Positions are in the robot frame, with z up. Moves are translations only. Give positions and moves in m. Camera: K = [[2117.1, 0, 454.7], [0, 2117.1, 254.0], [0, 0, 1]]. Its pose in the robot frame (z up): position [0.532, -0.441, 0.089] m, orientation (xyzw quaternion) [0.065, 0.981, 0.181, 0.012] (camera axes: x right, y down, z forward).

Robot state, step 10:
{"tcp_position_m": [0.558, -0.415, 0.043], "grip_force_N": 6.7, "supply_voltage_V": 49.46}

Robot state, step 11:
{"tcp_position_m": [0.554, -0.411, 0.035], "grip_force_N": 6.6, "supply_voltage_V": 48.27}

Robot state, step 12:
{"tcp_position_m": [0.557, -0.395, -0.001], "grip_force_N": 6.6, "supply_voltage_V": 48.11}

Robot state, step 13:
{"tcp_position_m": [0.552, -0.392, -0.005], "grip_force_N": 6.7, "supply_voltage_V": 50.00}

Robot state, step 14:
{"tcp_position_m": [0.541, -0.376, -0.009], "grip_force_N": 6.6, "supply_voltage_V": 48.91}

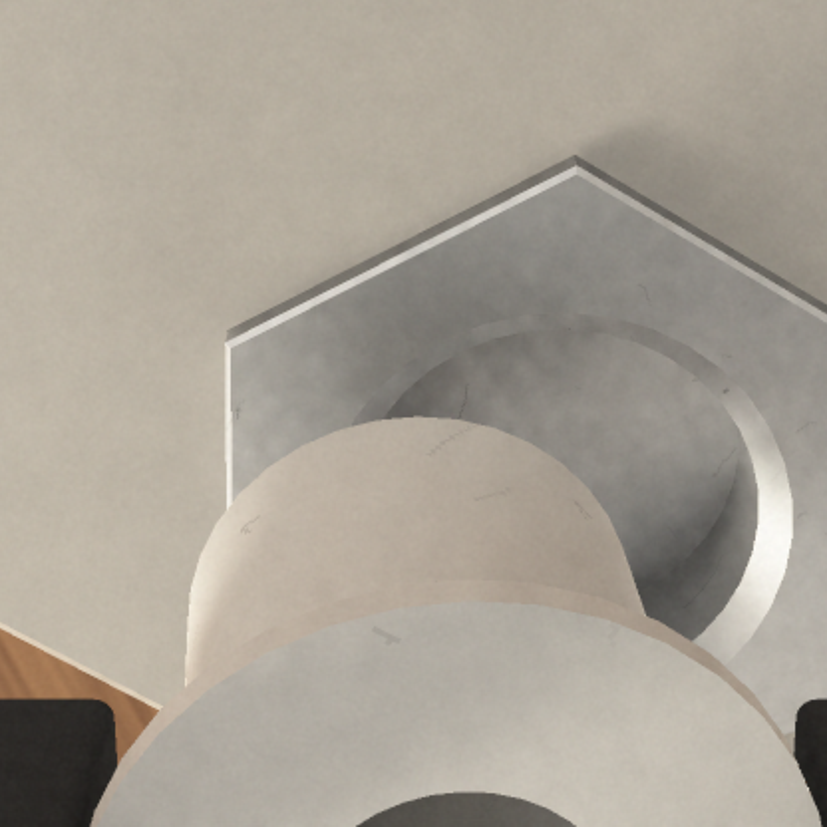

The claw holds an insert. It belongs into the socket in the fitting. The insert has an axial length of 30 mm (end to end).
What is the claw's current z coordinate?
-0.009 m
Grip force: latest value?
6.6 N
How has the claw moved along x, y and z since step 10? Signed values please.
[-0.017, 0.039, -0.052]
